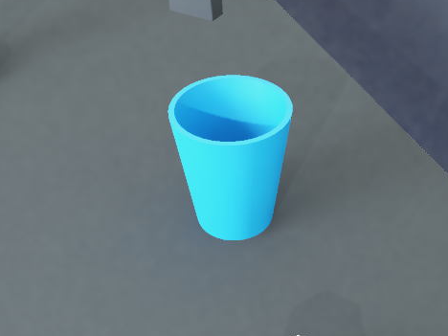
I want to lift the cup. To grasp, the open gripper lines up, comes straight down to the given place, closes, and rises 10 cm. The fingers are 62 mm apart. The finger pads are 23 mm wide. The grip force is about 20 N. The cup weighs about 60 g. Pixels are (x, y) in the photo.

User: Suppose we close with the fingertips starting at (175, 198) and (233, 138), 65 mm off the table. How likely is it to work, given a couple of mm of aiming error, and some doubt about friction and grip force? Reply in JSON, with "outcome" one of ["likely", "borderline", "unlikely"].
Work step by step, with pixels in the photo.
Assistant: Way in: clear.
The fingers overlap it by 22 mm from their tips.
Width at the pads: 8 mm
Once gripped, the pads press on it about 10° from head-on.
Weight: about 60 g
Center of mass: (233, 166), 33 mm horizontally from the middle of where it's gripped
The pads can hold that.
Answer: {"outcome": "likely"}
